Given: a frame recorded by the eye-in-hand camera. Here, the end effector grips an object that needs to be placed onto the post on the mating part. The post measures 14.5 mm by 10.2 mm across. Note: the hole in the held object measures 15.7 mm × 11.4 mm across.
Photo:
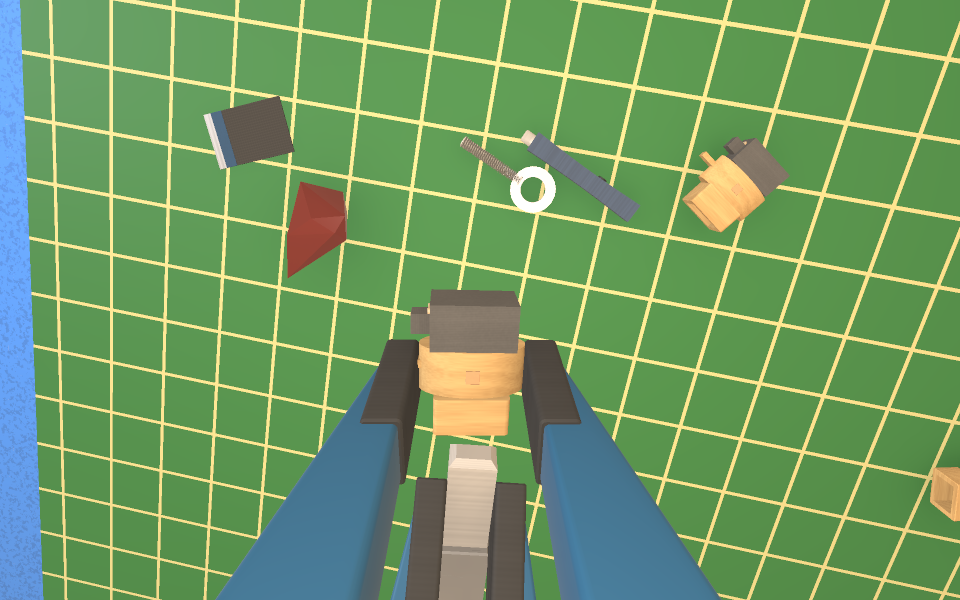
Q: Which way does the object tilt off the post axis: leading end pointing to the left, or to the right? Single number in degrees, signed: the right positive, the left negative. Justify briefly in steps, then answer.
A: Leading end at (469, 419)
30 mm back along its center line: (473, 324)
If it were straight, that would be at (478, 329)
The difference has a component of 5.9 px to the left
At about 3.65 px/mm, that's 5.9 / 3.65 = 1.6 mm
Its back end leans asin(1.6 / 30) = 3° that way, so its leading end points to the right
So: 3
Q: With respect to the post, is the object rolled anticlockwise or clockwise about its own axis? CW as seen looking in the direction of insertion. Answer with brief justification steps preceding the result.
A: Across its leading end, its midline runs from (433, 419) to (505, 420)
Matched to the post, that would run from (433, 418) to (505, 420)
So it's rolled about 2° anticlockwise
So: anticlockwise
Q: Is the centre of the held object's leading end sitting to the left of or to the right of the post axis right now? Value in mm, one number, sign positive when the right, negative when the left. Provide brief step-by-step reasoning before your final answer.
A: Leading end at (469, 419), post at (473, 451)
Gap along the axis ≈ 11.1 mm
Pushed straight on, it lands at (466, 449)
Its miss has a component of 7.6 px to the left
Scale that way ≈ 3.3 px/mm
Offset = 7.6 / 3.3 = 2.3 mm
So: -2.3
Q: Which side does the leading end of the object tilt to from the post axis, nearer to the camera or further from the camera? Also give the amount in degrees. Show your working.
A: Leading end at (469, 419)
30 mm back along its center line: (473, 324)
If it were straight, that would be at (478, 329)
The difference has a component of 5.0 px further from the camera
At about 1.67 px/mm, that's 5.0 / 1.67 = 3.0 mm
Its back end leans asin(3.0 / 30) = 6° that way, so its leading end points nearer to the camera
So: 6° nearer
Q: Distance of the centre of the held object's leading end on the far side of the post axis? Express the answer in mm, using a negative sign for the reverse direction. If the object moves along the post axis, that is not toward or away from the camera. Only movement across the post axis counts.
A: 0.6
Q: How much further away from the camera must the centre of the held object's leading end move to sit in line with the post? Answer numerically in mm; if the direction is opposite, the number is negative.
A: -0.6
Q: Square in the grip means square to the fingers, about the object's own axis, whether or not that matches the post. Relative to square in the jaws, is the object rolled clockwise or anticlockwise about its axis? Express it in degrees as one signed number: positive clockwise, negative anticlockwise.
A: -3
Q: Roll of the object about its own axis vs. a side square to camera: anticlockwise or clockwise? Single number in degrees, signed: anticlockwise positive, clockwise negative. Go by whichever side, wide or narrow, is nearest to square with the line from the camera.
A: 4
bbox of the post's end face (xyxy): [456, 443, 491, 460]
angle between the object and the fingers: 94°
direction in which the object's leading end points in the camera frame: [-0.04, 0.95, 0.31]
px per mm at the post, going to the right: 3.3
